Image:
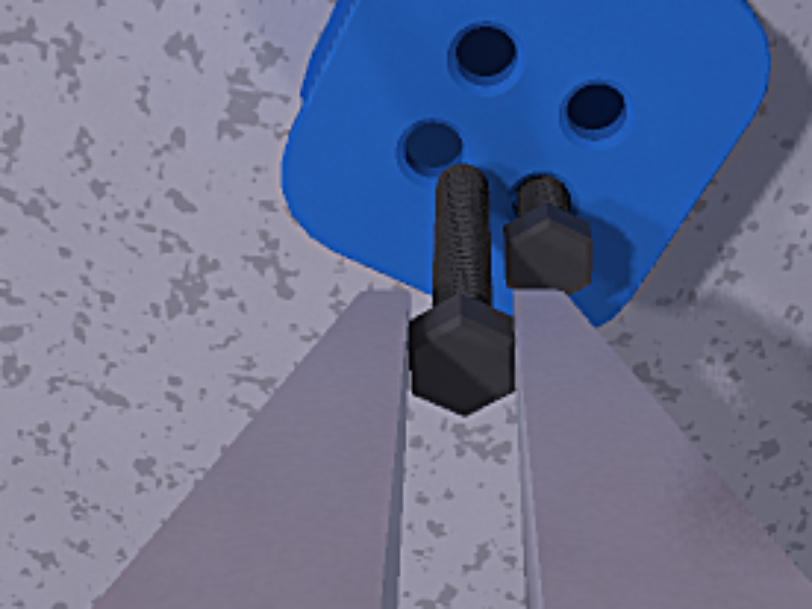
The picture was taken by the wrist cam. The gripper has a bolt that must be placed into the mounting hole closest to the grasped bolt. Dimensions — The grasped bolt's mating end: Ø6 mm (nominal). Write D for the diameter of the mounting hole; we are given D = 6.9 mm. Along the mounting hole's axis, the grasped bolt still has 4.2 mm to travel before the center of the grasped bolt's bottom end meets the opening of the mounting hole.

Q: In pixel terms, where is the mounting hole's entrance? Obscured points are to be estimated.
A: (433, 153)
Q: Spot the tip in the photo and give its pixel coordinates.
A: (462, 186)
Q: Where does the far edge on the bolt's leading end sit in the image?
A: (461, 209)
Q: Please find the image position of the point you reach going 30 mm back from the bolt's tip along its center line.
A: (462, 323)
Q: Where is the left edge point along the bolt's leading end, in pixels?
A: (436, 185)
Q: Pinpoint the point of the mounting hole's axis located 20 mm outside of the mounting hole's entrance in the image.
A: (430, 234)
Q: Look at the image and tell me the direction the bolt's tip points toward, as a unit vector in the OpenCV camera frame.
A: [0.00, -0.52, 0.86]
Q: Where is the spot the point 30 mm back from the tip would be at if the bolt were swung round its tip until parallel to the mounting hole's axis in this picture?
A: (462, 324)
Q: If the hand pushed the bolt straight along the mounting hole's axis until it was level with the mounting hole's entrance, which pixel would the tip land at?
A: (462, 170)
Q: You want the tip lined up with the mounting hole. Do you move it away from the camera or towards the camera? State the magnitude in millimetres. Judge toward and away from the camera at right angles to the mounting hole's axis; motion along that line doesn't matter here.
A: Towards, 2.0 mm
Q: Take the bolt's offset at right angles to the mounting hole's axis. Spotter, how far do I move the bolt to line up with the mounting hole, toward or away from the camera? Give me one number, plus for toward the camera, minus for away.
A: +2.0 mm
